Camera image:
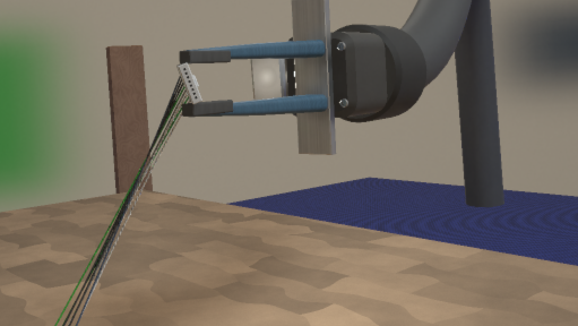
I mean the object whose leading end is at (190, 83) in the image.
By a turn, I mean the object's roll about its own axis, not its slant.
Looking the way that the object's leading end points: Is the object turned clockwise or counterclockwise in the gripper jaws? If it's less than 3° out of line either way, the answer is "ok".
clockwise
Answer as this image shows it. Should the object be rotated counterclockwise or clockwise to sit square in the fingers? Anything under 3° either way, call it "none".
clockwise
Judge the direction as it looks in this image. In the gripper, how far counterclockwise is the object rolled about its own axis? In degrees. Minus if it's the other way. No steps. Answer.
19
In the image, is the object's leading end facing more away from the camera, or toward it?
toward
